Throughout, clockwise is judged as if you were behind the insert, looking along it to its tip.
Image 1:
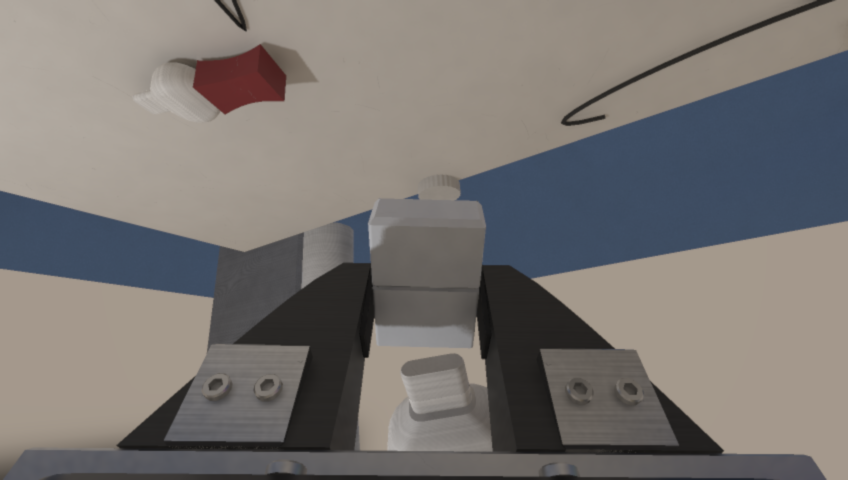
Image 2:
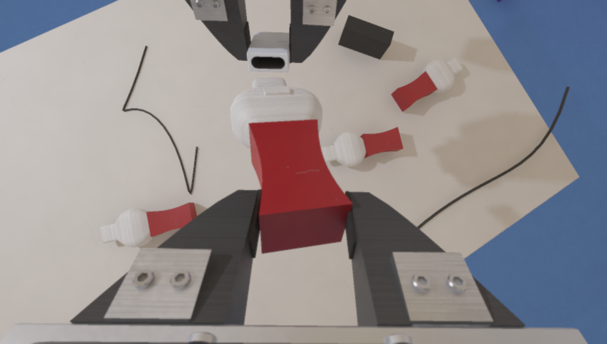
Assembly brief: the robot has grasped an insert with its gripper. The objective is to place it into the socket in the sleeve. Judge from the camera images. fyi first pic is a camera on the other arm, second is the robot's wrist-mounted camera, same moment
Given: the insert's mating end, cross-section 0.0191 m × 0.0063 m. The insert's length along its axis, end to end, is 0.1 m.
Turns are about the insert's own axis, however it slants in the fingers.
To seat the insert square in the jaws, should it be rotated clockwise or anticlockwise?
anticlockwise
